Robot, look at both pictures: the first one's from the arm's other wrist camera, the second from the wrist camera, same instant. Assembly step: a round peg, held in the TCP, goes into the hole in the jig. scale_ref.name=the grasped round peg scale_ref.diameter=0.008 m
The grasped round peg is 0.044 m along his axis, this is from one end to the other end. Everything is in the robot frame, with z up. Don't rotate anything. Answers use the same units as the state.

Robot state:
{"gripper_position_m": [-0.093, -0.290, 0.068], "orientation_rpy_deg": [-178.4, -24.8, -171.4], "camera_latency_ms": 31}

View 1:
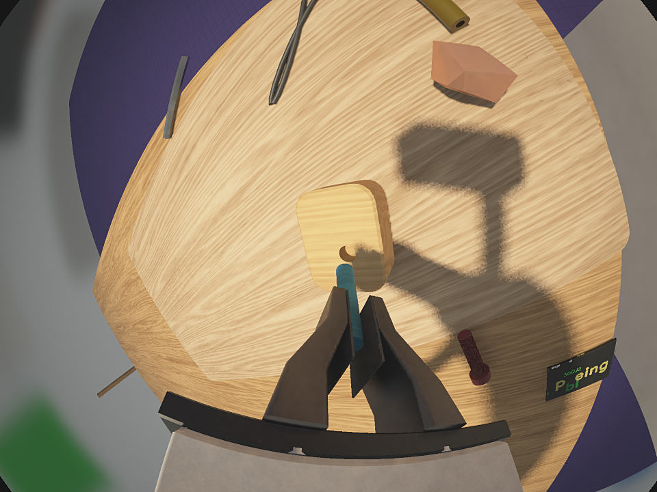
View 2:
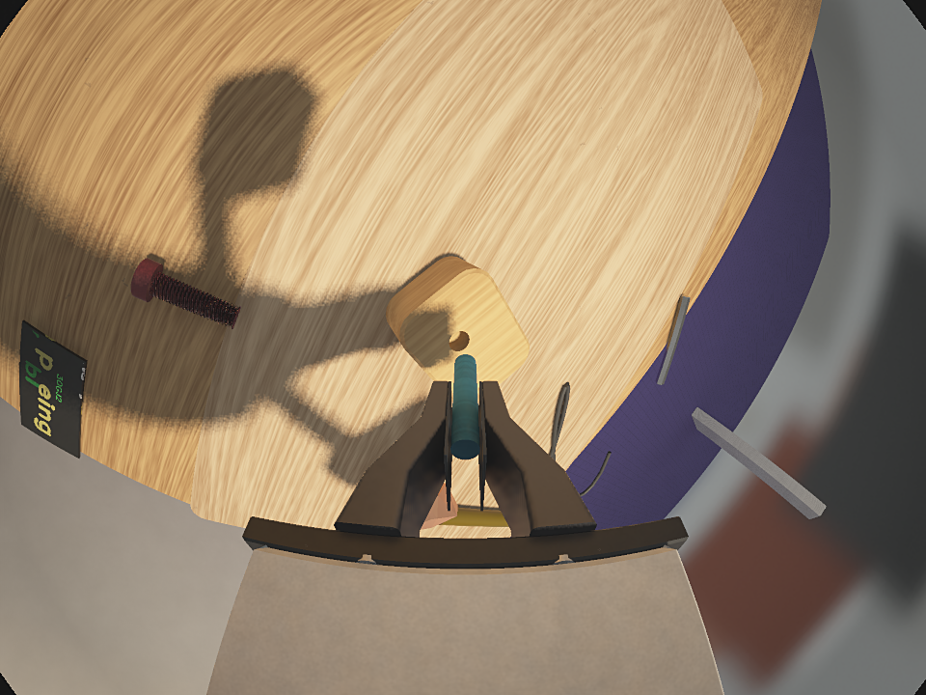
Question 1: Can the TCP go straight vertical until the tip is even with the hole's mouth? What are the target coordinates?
[-0.093, -0.290, 0.051]

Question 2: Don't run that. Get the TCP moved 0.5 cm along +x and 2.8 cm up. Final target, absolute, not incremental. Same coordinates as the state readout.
[-0.088, -0.290, 0.096]
